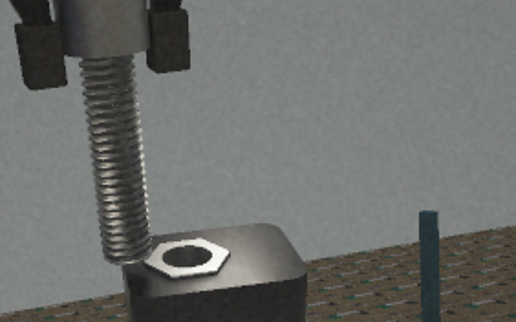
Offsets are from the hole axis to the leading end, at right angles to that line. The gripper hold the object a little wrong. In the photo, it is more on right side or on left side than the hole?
Left side

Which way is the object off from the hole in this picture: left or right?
left

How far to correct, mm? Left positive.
-19 mm

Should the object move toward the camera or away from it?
away

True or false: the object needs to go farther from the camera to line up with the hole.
True
